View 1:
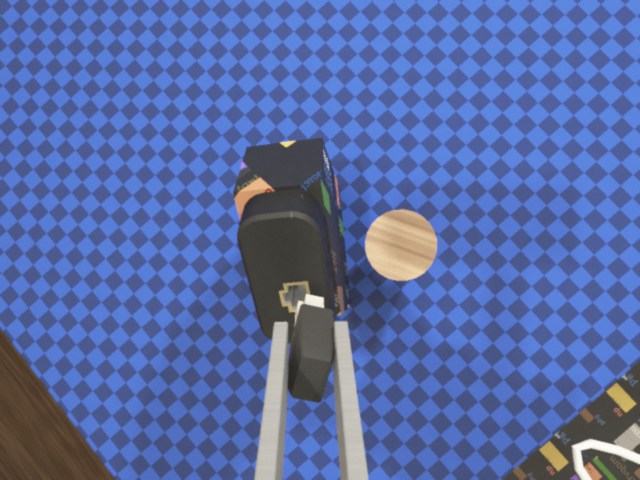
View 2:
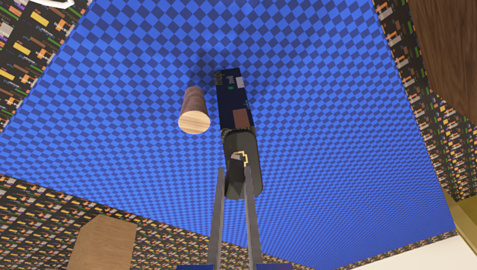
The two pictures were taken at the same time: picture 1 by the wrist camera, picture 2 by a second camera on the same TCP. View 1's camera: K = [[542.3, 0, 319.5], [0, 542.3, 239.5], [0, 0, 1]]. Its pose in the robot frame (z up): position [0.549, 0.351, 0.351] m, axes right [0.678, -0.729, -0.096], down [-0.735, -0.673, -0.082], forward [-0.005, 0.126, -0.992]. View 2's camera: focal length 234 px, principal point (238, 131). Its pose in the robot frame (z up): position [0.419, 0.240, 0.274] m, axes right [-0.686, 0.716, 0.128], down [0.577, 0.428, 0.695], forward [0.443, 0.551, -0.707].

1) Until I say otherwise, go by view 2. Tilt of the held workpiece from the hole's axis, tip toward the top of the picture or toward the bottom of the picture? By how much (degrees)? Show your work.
Tip at (234, 160)
30 mm back along its center line: (234, 178)
If it were straight, that would be at (235, 169)
The difference has a component of 9.6 px toward the bottom of the picture
At about 1.3 px/mm, that's 9.6 / 1.3 = 7.4 mm
Its rear end leans asin(7.4 / 30) = 14° that way, so its tip points toward the top of the picture
Answer: 14° up

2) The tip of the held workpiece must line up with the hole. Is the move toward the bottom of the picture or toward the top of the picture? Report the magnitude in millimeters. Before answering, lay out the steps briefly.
Tip at (234, 160), hole at (239, 159)
Gap along the axis ≈ 6.1 mm
Pushed straight in, it lands at (234, 158)
Its miss has a component of 0.8 px toward the top of the picture
Scale that way ≈ 1.09 px/mm
Offset = 0.8 / 1.09 = 0.7 mm
Answer: 0.7 mm down

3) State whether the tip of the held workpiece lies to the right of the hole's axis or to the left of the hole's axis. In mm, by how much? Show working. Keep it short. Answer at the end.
Tip at (234, 160), hole at (239, 159)
Gap along the axis ≈ 6.1 mm
Pushed straight in, it lands at (234, 158)
Its miss has a component of 5.7 px to the left
Scale that way ≈ 1.11 px/mm
Offset = 5.7 / 1.11 = 5.1 mm
Answer: 5.1 mm left

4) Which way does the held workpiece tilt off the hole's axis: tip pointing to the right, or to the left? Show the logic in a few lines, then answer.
Tip at (234, 160)
30 mm back along its center line: (234, 178)
If it were straight, that would be at (235, 169)
The difference has a component of 1.2 px to the left
At about 1.33 px/mm, that's 1.2 / 1.33 = 0.9 mm
Its rear end leans asin(0.9 / 30) = 2° that way, so its tip points to the right
Answer: Right

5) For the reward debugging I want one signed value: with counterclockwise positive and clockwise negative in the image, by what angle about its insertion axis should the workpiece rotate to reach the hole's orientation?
22°

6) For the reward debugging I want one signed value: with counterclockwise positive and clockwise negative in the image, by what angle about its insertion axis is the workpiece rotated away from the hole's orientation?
-22°
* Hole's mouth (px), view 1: (298, 297)
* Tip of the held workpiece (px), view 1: (311, 309)
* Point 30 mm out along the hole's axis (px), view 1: (294, 354)
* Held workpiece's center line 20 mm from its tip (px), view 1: (311, 336)
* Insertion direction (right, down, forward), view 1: [0.01, -0.56, 0.83]
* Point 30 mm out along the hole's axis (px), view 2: (241, 168)
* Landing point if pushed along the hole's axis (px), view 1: (311, 298)
